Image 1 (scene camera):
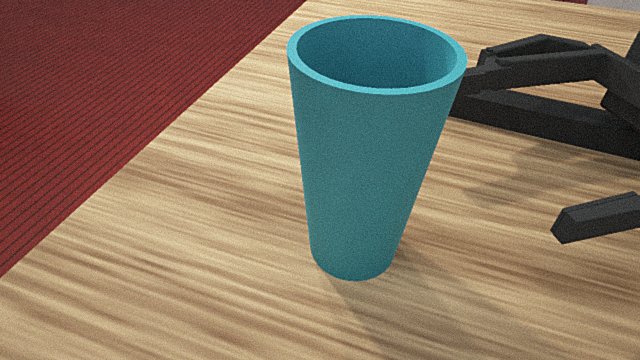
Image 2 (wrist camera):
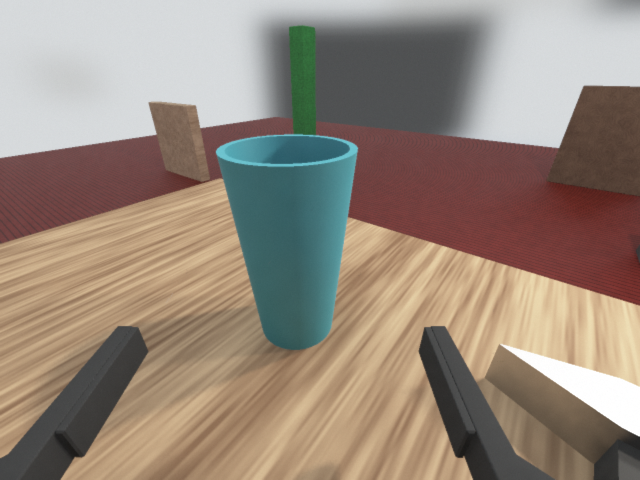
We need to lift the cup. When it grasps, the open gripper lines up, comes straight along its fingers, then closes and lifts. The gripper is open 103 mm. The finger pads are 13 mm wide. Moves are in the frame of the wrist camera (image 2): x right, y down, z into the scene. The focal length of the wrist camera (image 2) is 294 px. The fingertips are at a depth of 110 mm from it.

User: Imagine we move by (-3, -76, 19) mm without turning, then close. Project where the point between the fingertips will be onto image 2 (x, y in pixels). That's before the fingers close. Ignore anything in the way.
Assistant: (280, 150)

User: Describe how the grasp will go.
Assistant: It's held firmly, and lifts cleanly.
